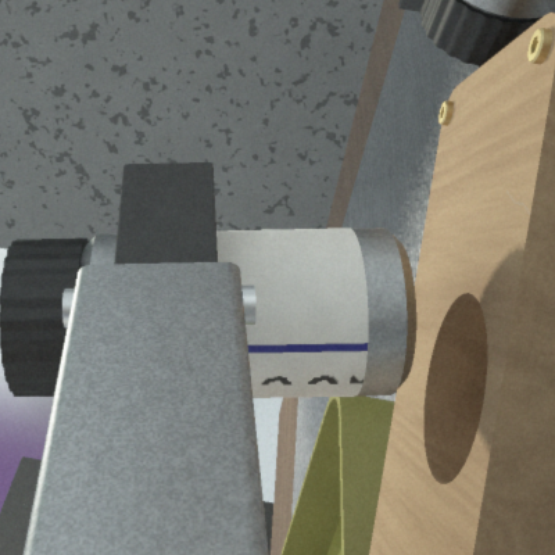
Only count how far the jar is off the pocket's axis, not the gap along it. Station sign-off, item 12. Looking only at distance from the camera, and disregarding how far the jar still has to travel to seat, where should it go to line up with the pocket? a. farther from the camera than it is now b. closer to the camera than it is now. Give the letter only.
a
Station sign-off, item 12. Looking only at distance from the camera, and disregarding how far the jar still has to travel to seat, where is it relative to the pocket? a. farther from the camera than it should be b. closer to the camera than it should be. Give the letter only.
b
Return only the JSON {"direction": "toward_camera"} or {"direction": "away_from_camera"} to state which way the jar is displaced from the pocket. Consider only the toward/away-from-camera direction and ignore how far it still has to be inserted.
{"direction": "toward_camera"}
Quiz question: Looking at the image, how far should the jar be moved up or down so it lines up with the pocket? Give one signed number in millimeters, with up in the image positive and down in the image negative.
-11.2 mm
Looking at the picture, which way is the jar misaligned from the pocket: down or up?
Up
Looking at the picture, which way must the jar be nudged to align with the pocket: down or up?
Down
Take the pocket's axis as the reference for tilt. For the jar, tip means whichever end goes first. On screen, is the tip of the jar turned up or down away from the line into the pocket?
up
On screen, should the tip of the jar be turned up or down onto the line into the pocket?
down
